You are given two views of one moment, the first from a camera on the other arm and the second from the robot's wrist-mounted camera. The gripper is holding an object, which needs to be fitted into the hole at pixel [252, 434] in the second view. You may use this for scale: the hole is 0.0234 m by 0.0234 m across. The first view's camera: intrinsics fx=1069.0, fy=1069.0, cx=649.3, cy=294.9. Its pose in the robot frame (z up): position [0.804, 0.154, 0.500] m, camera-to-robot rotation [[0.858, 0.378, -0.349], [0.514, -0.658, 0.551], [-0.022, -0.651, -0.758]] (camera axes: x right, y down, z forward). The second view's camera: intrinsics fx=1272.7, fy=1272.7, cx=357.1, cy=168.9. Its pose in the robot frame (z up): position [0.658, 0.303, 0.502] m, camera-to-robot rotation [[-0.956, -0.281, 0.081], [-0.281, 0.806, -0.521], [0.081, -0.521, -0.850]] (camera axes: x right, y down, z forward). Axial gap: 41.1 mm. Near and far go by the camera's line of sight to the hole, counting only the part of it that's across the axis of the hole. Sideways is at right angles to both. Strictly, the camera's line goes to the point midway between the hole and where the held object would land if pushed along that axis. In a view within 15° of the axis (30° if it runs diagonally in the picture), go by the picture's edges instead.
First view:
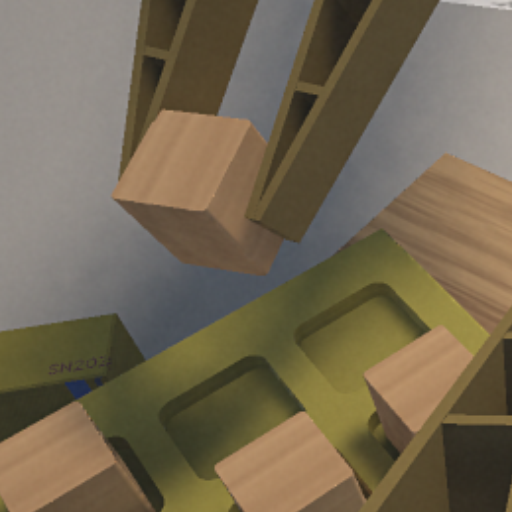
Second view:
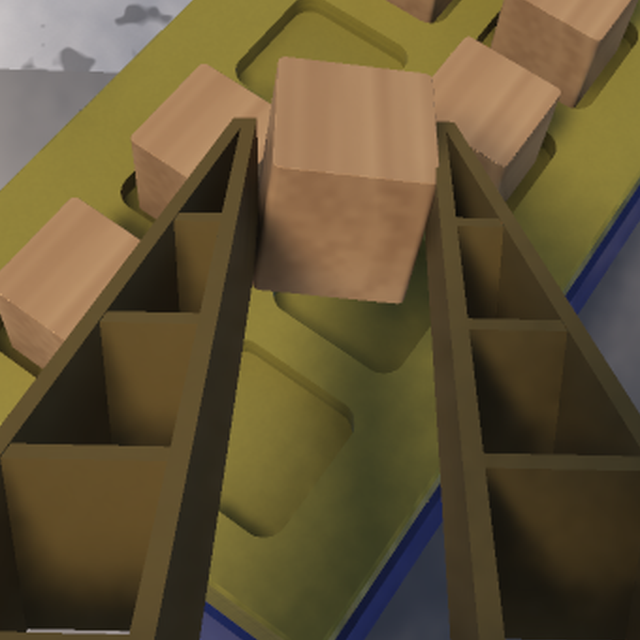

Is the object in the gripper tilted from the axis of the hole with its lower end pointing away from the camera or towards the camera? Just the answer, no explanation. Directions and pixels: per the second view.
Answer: Towards
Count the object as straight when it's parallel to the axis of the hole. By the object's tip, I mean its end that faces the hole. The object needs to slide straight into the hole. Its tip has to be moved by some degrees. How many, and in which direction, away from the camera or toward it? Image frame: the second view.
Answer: 14 degrees, away from the camera.
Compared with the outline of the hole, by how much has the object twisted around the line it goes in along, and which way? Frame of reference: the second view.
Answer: Anticlockwise, 33°.
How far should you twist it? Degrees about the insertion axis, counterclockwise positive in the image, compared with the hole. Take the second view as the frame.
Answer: -33
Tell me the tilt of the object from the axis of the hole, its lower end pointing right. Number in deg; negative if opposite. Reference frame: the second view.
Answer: -4
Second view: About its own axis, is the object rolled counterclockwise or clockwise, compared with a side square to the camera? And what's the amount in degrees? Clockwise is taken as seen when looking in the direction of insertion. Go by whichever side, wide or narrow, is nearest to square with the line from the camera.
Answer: 9° counterclockwise
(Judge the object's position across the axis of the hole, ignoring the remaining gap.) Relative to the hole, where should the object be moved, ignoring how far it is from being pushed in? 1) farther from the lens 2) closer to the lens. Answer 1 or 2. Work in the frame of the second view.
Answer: 2
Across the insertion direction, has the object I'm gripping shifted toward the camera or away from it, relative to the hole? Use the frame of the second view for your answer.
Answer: It has shifted away from the camera.
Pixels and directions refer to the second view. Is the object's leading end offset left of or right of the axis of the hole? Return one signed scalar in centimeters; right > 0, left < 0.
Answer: 0.8
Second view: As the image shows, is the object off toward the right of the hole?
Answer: Yes
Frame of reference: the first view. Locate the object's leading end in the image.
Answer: (243, 226)
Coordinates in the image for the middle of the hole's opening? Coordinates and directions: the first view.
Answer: (363, 335)
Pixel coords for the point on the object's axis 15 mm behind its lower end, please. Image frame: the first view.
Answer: (198, 178)
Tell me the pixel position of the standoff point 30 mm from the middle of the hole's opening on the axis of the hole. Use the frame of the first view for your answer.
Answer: (327, 237)
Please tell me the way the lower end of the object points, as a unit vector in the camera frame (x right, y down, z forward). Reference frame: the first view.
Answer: [0.16, 0.48, 0.86]
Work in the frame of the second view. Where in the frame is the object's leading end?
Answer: (329, 239)
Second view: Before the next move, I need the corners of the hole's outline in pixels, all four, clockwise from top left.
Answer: (236, 330), (364, 417), (269, 547), (137, 451)
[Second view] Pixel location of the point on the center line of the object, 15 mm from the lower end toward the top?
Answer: (348, 152)
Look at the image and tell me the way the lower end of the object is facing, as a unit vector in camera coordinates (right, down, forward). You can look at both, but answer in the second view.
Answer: [-0.16, 0.70, 0.70]
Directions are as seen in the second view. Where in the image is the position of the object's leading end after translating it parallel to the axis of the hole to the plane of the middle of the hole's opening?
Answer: (312, 370)
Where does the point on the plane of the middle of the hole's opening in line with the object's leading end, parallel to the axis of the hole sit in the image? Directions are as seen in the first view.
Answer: (304, 365)
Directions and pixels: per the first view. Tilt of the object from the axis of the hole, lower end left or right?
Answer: Right
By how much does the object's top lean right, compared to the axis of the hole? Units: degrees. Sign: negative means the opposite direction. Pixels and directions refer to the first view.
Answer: -12
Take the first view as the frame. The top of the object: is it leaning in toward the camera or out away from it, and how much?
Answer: In toward the camera, 7 degrees
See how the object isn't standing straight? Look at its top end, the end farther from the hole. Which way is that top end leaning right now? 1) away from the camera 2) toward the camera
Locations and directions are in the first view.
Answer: 2
